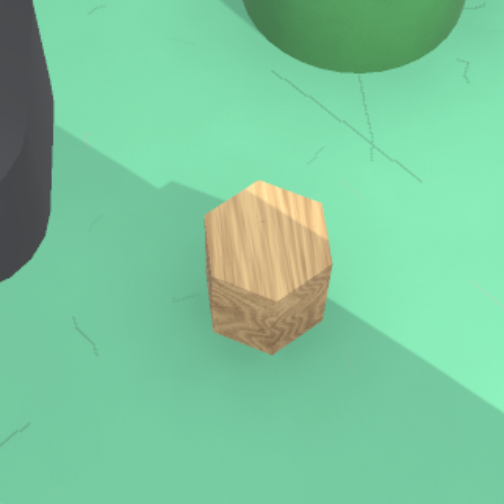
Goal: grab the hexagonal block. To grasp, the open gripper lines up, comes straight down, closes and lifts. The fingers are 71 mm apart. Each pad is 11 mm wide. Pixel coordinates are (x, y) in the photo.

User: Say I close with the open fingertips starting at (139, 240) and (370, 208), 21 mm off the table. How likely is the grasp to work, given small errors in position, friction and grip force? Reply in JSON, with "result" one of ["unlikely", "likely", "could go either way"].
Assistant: {"result": "could go either way"}
